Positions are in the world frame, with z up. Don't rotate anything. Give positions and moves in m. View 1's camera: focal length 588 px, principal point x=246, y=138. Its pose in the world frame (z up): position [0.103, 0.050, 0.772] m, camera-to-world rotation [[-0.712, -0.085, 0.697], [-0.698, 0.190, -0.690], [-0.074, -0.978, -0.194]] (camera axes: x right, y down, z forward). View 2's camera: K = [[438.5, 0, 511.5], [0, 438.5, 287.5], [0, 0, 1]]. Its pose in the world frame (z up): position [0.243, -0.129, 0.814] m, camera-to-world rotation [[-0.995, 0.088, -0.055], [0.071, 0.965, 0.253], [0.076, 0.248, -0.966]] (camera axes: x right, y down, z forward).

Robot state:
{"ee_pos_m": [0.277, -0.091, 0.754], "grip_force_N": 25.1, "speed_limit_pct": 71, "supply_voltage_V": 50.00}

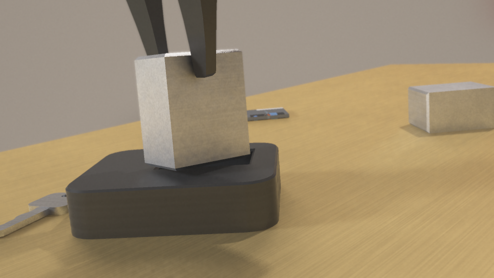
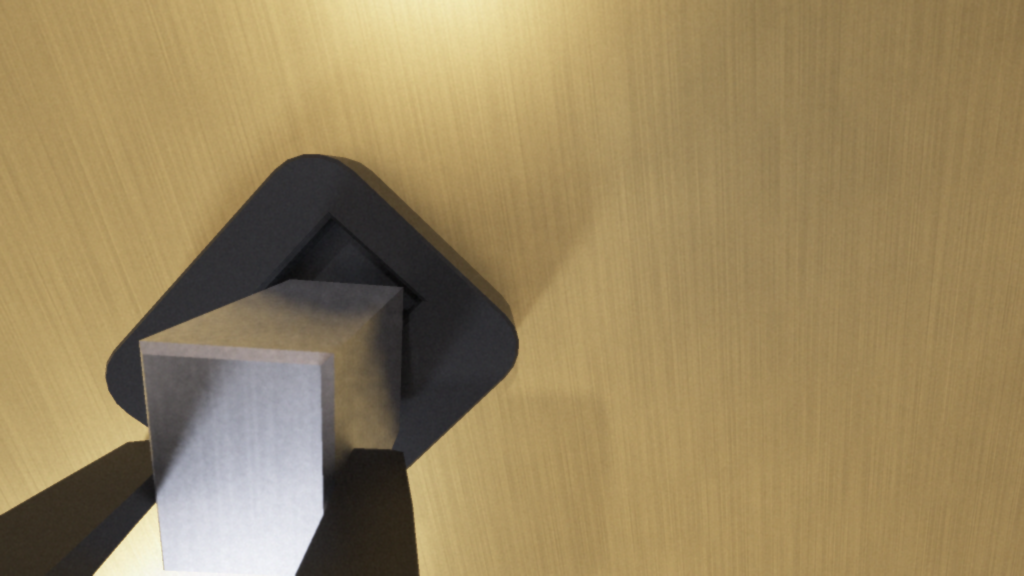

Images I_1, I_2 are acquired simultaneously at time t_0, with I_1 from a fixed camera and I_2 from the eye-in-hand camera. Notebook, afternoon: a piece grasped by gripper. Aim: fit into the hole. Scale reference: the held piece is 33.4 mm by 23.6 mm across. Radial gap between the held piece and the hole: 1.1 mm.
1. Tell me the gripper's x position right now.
0.277
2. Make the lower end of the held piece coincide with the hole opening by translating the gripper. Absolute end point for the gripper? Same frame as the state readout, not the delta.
[0.282, -0.100, 0.753]
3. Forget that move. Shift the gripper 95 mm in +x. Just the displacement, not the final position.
[0.095, 0.000, 0.000]
